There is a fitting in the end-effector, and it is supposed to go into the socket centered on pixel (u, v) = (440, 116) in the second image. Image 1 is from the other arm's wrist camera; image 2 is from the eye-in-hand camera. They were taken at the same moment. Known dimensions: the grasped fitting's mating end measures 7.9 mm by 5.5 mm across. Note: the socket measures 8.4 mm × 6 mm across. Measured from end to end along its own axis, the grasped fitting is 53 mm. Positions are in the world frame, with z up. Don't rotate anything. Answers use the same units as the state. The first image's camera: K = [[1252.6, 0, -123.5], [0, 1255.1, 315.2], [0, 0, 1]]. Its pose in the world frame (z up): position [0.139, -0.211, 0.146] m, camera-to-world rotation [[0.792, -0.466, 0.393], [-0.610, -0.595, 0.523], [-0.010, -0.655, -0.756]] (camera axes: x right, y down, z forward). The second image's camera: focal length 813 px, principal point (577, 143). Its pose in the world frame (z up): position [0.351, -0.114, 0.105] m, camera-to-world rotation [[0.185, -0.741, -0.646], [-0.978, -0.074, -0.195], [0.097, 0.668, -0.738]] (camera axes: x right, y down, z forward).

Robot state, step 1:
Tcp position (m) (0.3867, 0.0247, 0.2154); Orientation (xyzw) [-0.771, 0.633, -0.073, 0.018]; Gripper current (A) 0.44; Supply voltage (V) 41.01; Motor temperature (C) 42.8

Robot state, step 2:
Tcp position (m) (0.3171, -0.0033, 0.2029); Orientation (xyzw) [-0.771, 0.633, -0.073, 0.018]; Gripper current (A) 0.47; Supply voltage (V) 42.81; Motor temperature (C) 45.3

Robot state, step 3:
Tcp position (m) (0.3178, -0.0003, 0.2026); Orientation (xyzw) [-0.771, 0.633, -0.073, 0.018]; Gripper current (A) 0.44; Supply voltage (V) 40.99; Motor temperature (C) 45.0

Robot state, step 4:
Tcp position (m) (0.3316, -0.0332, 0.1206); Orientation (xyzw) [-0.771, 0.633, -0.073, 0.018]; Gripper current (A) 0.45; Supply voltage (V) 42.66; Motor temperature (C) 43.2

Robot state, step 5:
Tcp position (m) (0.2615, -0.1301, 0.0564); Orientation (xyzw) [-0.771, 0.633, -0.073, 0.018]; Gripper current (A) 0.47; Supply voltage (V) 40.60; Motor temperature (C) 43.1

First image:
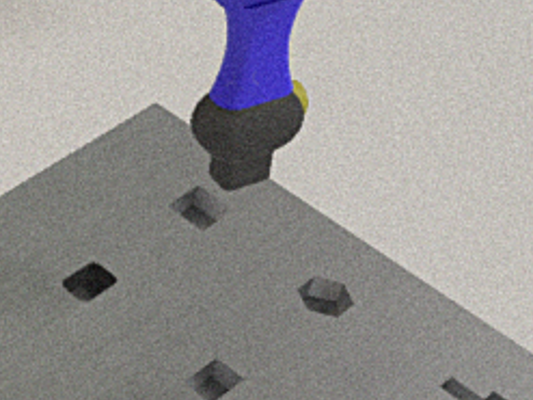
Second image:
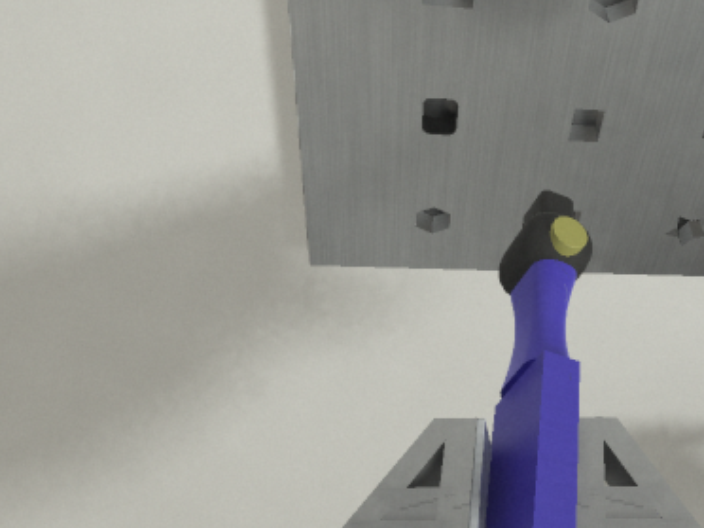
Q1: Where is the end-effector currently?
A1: (0.2615, -0.1301, 0.0564)

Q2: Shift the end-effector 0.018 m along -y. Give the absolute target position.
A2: (0.2615, -0.1481, 0.0564)

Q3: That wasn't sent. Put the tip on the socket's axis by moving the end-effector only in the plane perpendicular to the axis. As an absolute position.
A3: (0.2522, -0.1136, 0.0564)

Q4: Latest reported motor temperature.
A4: 43.1 C

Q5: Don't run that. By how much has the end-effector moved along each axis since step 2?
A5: (-0.0556, -0.1268, -0.1465)
